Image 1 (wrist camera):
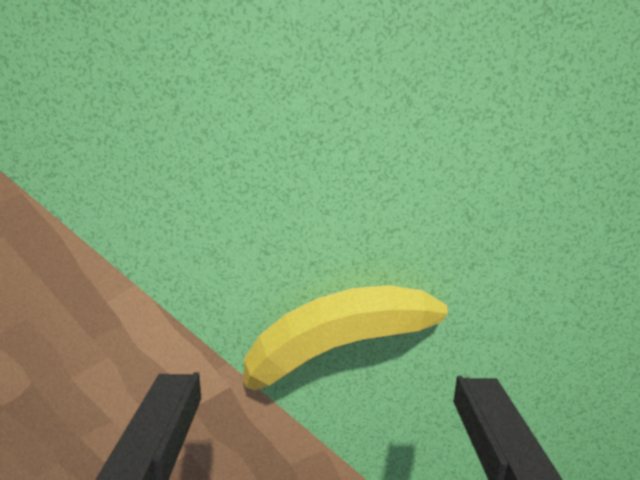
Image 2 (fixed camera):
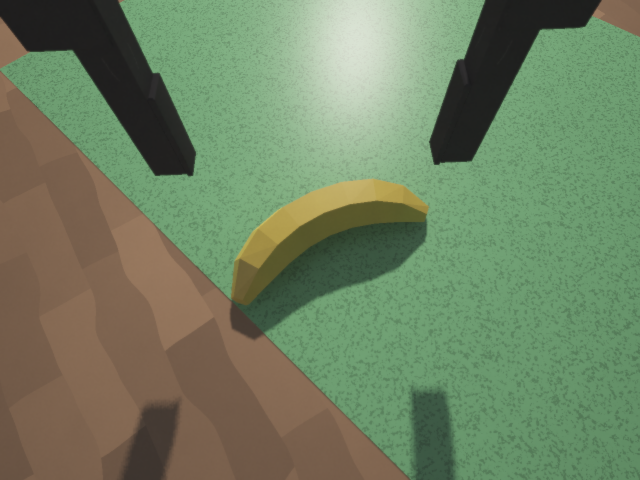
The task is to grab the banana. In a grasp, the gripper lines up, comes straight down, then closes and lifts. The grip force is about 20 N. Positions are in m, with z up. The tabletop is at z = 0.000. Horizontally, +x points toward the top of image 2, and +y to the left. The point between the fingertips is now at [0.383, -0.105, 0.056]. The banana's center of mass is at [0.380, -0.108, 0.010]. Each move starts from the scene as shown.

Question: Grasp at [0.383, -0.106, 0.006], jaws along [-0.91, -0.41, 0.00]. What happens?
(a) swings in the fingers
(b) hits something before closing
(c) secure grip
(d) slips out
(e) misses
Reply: c

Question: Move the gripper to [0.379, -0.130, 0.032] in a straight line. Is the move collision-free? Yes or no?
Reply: Yes

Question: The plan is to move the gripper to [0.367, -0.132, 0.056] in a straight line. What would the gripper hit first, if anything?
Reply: Nothing
